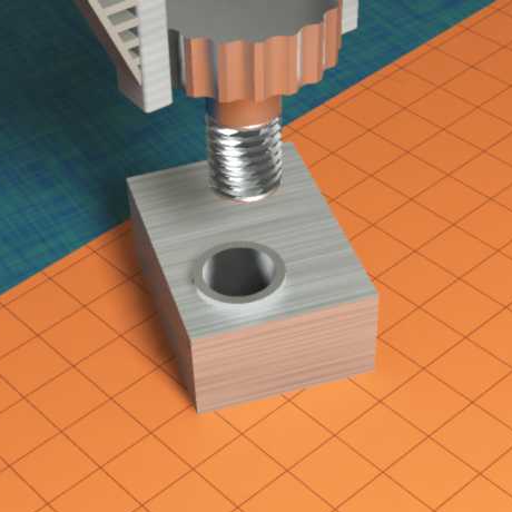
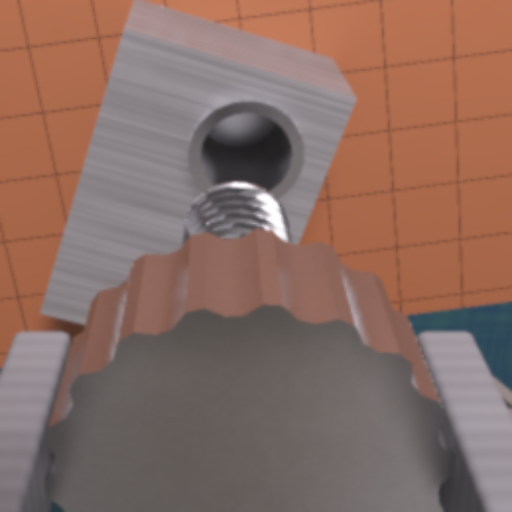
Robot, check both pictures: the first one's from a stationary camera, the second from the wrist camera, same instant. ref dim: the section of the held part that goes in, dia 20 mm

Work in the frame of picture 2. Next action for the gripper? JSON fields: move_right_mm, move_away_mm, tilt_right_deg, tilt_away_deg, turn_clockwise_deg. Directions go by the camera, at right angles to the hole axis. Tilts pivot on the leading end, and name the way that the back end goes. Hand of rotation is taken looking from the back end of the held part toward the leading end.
{"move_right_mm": 4.0, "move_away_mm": -0.5, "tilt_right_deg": 2, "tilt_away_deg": -1, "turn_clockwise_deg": 0}
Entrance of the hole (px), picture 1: (238, 271)
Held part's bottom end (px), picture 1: (245, 182)
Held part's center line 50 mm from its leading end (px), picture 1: (241, 11)
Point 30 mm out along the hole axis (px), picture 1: (234, 187)
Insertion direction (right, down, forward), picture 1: [0.07, 0.67, 0.74]
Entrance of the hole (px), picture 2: (246, 156)
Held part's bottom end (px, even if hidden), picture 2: (236, 226)
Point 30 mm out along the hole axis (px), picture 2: (257, 223)
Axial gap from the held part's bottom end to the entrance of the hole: 29.2 mm
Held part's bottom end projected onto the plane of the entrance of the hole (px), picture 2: (229, 160)
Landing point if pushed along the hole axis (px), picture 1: (248, 264)
